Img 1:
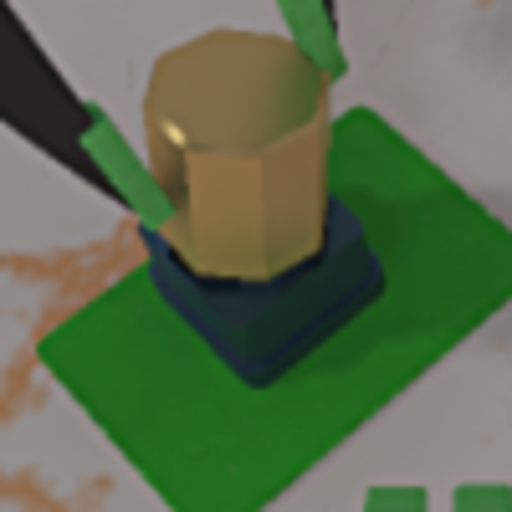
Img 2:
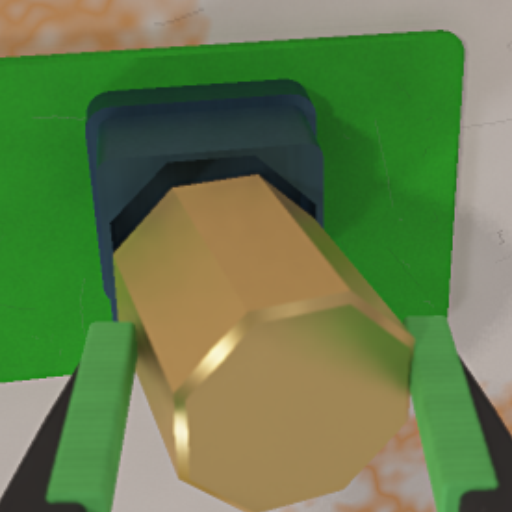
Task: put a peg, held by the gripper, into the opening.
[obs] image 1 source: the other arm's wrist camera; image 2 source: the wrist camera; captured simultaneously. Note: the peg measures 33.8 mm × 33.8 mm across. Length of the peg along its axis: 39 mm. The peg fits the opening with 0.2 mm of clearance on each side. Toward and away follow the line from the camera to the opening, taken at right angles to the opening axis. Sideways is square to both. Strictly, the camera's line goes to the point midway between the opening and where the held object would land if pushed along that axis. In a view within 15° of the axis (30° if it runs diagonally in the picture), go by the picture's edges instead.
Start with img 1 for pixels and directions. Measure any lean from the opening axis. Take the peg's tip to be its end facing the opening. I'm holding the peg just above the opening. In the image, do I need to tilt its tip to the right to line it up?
Yes

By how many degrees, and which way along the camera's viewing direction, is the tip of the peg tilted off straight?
4° toward the camera

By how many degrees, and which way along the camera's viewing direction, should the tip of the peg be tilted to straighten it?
4° away from the camera

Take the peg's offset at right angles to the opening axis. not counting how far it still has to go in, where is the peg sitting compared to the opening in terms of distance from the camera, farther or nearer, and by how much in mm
nearer, 1.0 mm

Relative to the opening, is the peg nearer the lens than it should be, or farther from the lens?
Nearer
